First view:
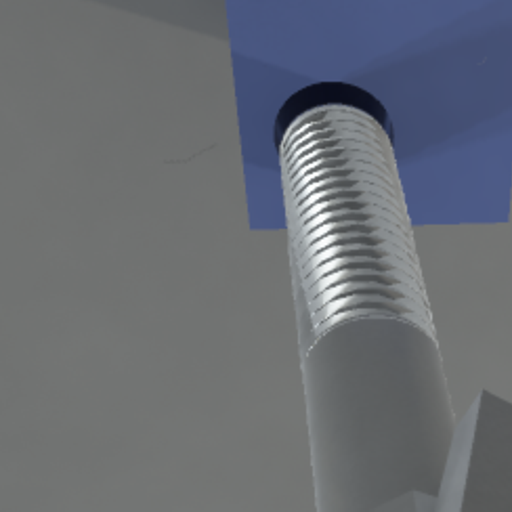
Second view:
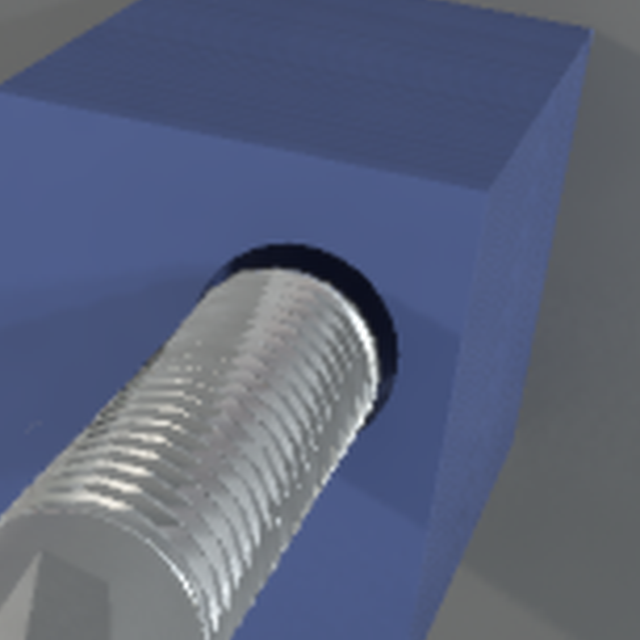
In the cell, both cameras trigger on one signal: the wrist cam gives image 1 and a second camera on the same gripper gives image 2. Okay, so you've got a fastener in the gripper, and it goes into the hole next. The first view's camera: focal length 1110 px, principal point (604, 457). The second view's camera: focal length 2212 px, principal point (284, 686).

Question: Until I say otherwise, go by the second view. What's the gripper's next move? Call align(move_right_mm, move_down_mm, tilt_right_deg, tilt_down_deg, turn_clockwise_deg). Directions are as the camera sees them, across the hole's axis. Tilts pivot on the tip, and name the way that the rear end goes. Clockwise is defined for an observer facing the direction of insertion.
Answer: align(-0.1, 0.2, 0, 0, 0)
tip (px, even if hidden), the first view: (336, 152)
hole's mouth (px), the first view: (334, 136)
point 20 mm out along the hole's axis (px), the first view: (344, 196)
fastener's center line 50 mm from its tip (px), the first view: (365, 324)
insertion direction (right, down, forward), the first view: [-0.25, -0.70, 0.67]
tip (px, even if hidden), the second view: (282, 363)
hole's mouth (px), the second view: (293, 348)
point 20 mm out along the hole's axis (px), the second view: (240, 418)
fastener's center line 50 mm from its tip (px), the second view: (123, 572)
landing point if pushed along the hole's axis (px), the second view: (294, 346)
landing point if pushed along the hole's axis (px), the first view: (334, 138)
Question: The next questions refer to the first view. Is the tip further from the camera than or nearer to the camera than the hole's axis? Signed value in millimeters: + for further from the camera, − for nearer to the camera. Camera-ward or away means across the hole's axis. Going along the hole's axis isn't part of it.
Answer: 0.2
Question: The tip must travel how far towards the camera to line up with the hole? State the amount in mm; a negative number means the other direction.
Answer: 0.2
